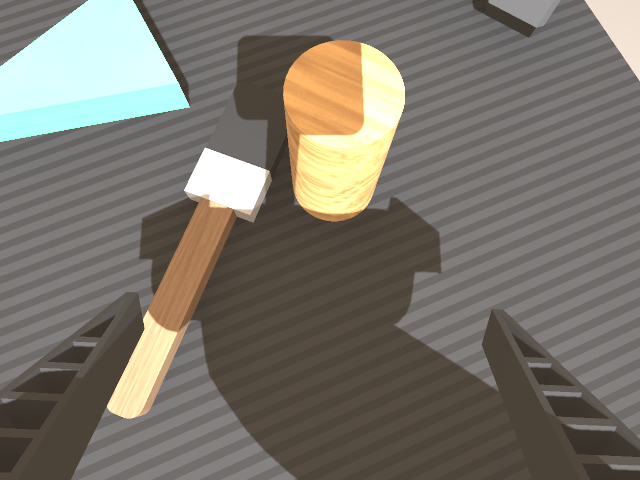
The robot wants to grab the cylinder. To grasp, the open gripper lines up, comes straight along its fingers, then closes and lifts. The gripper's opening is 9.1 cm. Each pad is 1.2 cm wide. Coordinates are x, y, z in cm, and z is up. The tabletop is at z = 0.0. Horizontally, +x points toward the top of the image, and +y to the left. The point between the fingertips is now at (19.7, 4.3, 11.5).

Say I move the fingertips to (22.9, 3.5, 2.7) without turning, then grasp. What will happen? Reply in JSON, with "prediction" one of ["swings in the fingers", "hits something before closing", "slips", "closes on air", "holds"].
{"prediction": "closes on air"}

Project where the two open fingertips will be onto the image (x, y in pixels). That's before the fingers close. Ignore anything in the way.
(233, 264) and (429, 273)

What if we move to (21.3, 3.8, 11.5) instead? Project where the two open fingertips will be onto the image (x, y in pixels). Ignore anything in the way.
(167, 254) and (501, 270)

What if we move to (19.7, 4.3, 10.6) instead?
(152, 314) and (475, 329)

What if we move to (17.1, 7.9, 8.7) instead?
(46, 407) and (344, 421)
